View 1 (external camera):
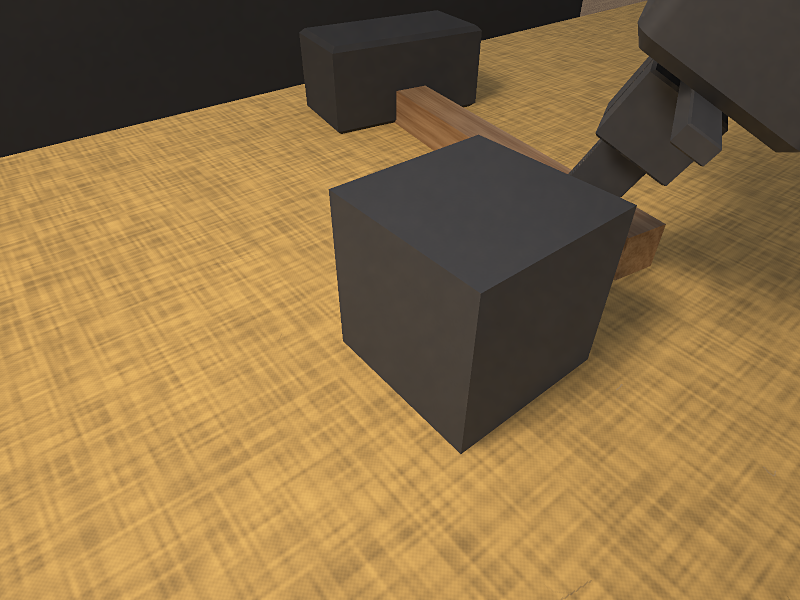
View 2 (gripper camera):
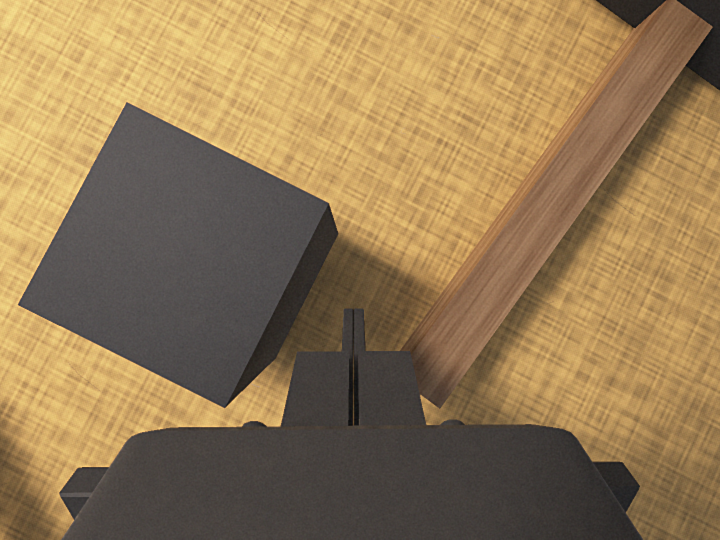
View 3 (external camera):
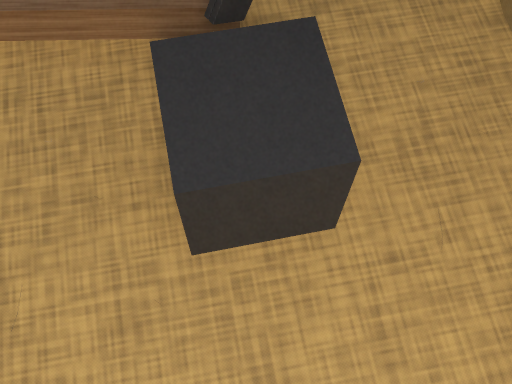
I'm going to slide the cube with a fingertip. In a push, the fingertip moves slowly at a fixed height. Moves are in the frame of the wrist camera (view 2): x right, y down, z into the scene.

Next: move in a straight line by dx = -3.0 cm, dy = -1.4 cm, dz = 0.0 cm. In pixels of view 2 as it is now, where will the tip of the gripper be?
(265, 289)

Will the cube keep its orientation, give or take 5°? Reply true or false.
true
